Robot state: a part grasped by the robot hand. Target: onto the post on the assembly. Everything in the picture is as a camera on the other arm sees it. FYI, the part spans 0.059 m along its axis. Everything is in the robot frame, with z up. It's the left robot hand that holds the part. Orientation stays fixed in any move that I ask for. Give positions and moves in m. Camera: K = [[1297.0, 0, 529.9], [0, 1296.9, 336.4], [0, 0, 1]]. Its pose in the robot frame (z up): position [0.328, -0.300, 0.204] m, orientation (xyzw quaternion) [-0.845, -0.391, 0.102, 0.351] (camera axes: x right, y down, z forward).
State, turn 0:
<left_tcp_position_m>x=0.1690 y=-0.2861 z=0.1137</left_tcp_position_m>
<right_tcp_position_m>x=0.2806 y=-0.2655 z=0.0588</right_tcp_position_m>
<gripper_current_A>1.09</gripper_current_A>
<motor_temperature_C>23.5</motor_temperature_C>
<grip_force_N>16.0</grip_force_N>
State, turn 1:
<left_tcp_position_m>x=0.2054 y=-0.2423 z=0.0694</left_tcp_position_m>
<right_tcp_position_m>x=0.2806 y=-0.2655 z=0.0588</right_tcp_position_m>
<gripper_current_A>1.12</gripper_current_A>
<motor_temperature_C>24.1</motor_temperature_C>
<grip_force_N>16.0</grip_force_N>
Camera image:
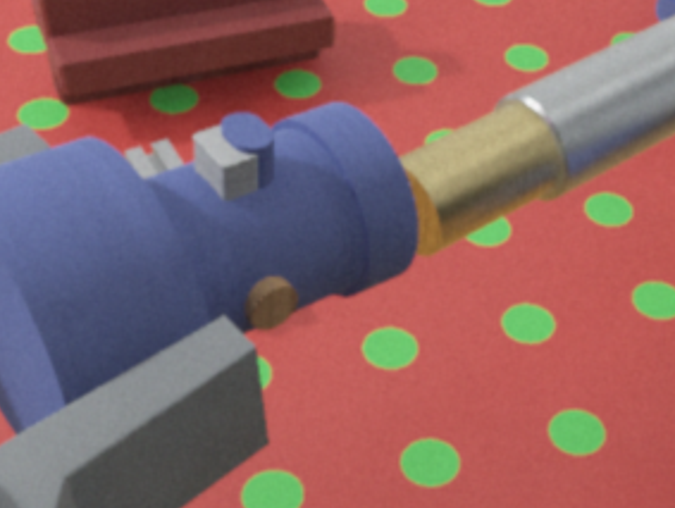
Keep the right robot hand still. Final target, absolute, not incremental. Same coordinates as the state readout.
x=0.2806 y=-0.2655 z=0.0588

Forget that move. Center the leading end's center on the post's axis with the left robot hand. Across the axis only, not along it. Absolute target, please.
x=0.2036 y=-0.2423 z=0.0584

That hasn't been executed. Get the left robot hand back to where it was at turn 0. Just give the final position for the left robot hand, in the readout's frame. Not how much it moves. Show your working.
Now at x=0.2054 y=-0.2423 z=0.0694
Move by x=-0.0364 y=-0.0438 z=0.0443
x: 0.2054 - 0.0364 = 0.1690
y: -0.2423 - 0.0438 = -0.2861
z: 0.0694 + 0.0443 = 0.1137
Final answer: x=0.1690 y=-0.2861 z=0.1137
